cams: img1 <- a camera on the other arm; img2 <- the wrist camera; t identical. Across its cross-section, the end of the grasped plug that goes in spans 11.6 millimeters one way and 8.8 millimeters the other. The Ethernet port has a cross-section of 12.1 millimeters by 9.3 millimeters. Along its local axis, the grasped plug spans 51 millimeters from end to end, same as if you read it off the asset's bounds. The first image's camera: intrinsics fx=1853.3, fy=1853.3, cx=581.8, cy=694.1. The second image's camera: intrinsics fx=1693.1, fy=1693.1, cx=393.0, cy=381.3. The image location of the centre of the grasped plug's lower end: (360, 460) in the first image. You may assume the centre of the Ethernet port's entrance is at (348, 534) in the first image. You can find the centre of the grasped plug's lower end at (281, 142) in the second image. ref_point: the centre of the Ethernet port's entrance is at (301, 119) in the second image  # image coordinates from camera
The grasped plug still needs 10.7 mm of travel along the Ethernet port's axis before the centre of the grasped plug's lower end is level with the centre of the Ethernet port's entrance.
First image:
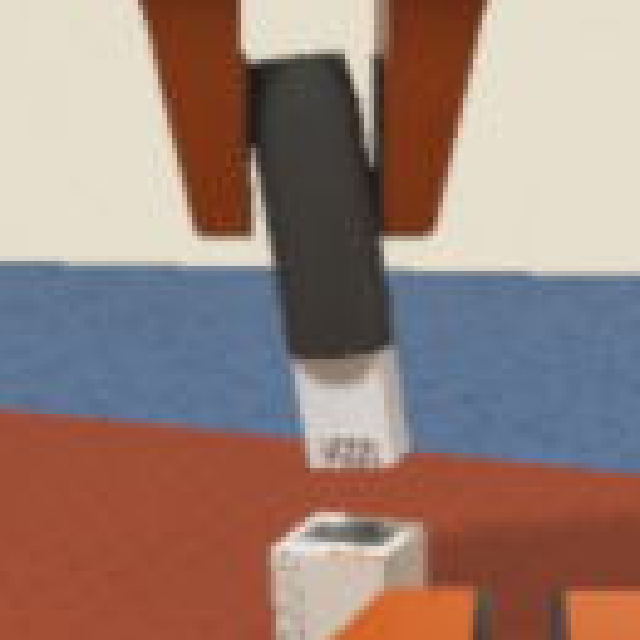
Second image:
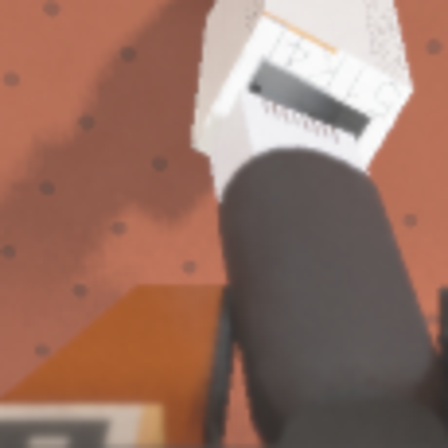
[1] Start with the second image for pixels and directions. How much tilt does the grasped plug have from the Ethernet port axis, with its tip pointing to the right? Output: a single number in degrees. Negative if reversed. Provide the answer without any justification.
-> -6
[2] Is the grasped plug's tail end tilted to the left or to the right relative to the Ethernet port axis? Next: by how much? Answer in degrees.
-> 6° right
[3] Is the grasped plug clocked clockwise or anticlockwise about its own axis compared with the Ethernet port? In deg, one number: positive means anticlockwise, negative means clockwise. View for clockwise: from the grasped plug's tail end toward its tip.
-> +3
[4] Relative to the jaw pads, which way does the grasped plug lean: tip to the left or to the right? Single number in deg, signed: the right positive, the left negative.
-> -8
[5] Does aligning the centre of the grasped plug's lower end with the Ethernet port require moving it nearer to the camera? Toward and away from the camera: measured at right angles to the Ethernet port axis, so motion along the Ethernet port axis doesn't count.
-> no
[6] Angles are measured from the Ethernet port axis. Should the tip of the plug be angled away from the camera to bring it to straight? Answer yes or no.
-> yes
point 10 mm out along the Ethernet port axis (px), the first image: (345, 463)
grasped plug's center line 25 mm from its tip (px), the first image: (330, 272)
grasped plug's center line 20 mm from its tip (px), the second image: (307, 241)
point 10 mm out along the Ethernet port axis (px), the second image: (302, 156)
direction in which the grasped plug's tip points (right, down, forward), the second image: [-0.16, -0.52, 0.84]
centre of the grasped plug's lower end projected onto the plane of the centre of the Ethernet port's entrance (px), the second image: (281, 103)
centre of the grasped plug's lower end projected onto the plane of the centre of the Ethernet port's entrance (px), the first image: (364, 537)
